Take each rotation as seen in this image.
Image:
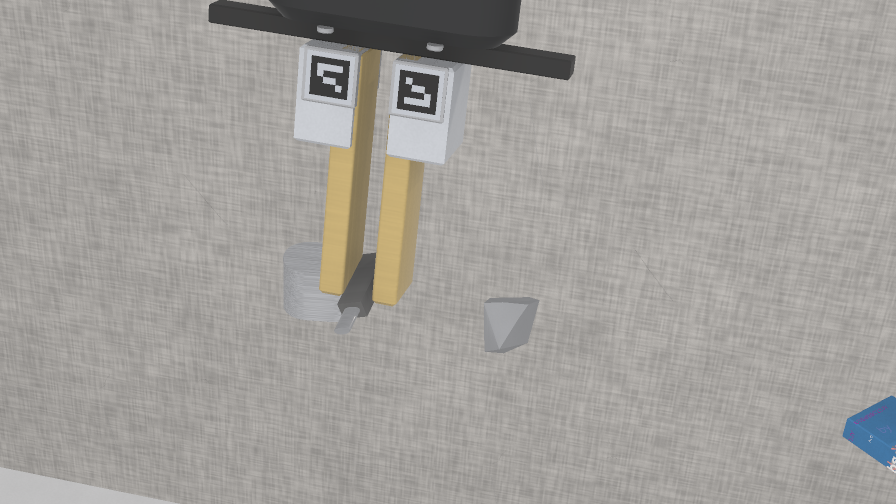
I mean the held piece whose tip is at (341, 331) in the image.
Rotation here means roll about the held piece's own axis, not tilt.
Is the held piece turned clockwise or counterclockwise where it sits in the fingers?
Counterclockwise
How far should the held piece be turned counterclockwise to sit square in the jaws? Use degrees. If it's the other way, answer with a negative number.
-21
